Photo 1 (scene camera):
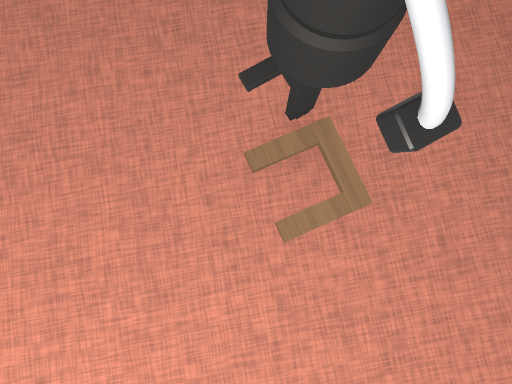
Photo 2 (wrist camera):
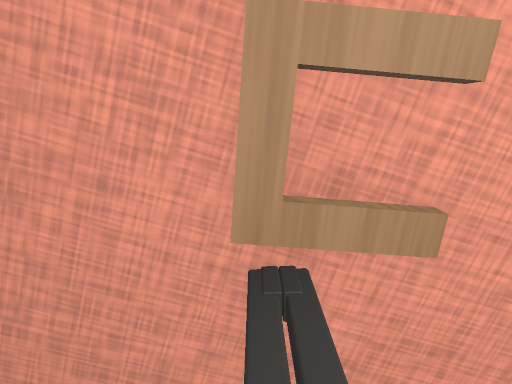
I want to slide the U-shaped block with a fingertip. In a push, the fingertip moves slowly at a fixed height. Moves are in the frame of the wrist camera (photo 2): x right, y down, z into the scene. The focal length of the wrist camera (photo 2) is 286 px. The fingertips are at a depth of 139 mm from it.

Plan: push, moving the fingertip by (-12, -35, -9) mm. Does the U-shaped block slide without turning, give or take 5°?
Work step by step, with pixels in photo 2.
The push goes from (278, 278) to (254, 207).
In photo 2, it goes mostly up.
The center of mass is at (329, 139).
The push's line passes left of the center of mass.
Pushing up, left of the center of mass, turns it clockwise.
Answer: No

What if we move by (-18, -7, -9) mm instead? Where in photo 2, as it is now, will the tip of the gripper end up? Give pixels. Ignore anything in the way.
(240, 268)

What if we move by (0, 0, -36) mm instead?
(286, 309)
